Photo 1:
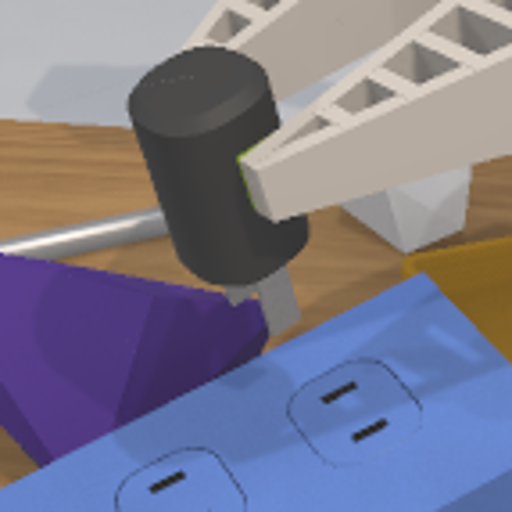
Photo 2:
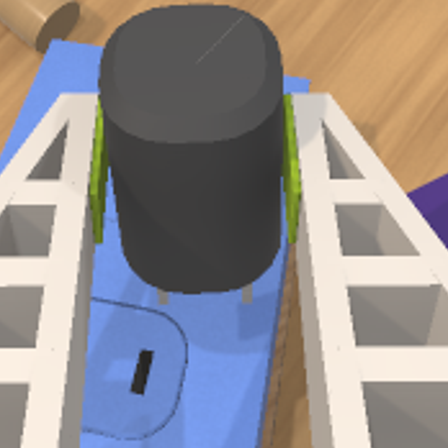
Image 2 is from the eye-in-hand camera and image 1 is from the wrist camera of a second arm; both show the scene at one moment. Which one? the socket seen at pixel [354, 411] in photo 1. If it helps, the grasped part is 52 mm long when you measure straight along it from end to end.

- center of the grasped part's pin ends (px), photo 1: (265, 312)
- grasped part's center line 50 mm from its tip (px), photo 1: (197, 91)
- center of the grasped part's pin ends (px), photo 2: (205, 285)
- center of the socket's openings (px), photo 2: (104, 363)
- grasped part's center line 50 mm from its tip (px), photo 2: (190, 68)
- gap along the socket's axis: 17.7 mm
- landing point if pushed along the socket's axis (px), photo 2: (204, 345)
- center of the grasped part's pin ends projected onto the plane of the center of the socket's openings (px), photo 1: (289, 381)
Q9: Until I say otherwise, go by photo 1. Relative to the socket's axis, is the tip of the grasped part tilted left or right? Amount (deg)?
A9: left, 1°
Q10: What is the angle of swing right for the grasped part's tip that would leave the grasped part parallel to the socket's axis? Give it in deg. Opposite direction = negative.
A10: 1
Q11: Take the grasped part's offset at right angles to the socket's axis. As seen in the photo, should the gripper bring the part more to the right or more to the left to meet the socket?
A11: It should bring it more to the right.
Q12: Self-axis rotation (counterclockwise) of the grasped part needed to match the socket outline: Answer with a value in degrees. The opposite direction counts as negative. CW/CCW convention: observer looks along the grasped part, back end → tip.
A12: -12
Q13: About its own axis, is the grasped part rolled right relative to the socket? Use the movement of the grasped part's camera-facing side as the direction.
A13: yes
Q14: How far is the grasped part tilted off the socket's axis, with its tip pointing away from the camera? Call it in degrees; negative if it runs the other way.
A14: 2
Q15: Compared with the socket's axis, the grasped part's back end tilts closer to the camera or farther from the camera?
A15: closer
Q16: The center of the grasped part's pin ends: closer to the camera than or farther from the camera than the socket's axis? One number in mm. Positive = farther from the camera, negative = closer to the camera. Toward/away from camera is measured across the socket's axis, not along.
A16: 13.6
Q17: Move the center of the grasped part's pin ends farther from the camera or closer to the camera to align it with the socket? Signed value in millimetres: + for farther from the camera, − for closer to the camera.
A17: -13.6
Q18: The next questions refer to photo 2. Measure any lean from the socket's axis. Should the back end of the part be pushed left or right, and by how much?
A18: Right, 2°
